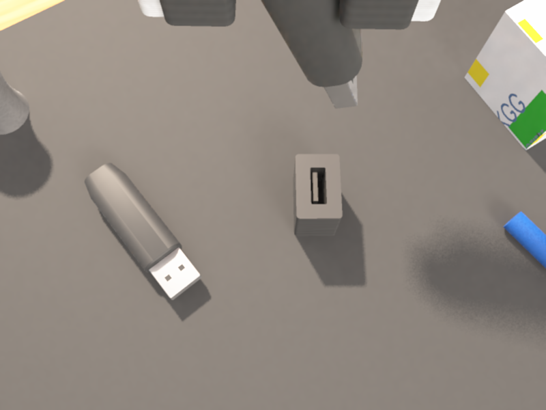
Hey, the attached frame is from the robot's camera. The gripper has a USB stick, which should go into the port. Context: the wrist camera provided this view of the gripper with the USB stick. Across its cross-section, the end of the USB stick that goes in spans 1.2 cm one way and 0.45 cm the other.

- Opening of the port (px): (318, 185)
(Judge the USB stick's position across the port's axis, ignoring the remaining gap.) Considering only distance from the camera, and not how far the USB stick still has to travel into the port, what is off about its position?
It is too close to the camera
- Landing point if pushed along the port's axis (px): (318, 194)
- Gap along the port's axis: 66.1 mm
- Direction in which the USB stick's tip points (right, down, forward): [0.31, 0.21, 0.93]
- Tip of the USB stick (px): (345, 79)
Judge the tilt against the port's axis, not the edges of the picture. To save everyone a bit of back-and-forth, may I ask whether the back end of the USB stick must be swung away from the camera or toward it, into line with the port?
Away
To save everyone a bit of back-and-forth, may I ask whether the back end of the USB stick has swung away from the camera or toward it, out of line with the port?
Toward
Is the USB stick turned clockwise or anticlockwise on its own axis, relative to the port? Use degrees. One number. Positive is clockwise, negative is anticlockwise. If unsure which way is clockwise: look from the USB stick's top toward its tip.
2
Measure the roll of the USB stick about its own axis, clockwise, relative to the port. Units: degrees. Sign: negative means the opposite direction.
2
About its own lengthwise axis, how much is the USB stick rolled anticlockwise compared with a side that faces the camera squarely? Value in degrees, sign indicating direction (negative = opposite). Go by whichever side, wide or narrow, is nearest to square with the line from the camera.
-20
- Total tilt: 19°
